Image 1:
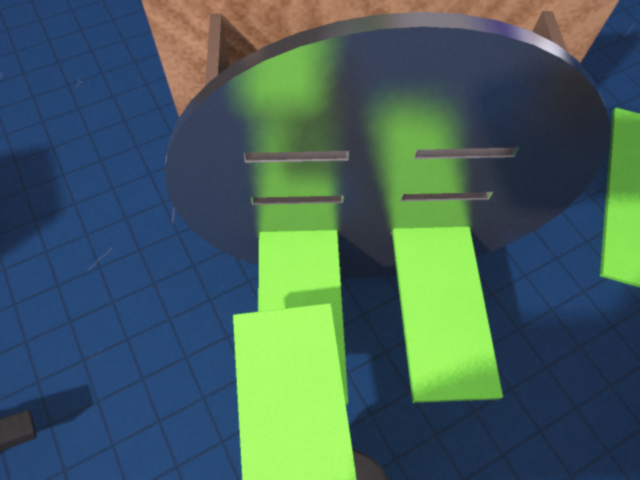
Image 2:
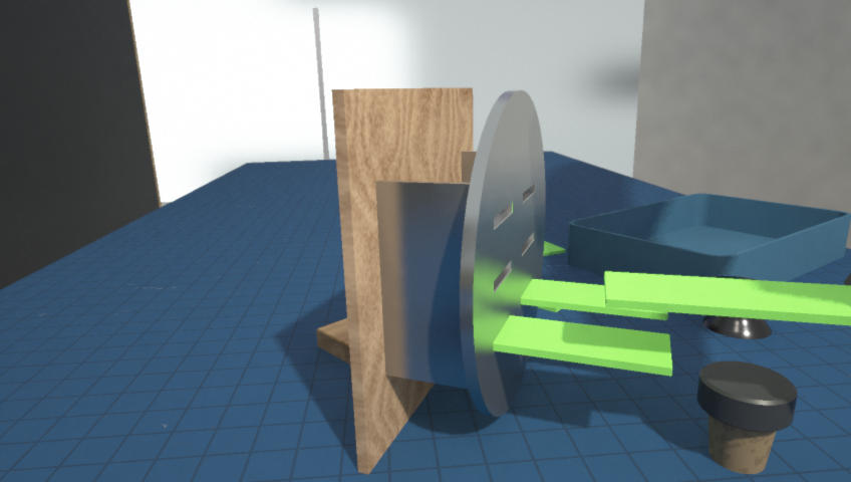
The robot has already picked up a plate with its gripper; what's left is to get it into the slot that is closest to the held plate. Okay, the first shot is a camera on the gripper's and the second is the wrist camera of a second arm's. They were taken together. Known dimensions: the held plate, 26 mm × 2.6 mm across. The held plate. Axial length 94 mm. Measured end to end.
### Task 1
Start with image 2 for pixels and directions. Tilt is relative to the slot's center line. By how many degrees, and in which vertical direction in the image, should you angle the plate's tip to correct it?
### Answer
2° up
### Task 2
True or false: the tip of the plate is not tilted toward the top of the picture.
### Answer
True
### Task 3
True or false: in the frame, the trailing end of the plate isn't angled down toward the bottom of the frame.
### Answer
True
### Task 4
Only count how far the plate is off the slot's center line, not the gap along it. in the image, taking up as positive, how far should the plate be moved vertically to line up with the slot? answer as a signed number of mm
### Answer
+1.1 mm
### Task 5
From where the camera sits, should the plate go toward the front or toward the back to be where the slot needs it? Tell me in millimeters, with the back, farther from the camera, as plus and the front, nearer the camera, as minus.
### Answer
+4.8 mm
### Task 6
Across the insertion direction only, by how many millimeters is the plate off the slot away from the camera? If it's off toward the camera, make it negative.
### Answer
-4.8 mm
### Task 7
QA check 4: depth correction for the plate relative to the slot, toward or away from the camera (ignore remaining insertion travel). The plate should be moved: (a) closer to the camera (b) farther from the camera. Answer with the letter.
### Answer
b
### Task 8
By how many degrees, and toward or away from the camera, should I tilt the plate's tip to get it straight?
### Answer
5 degrees, away from the camera.
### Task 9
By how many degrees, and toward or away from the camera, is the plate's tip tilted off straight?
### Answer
5 degrees, toward the camera.
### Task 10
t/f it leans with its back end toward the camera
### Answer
false
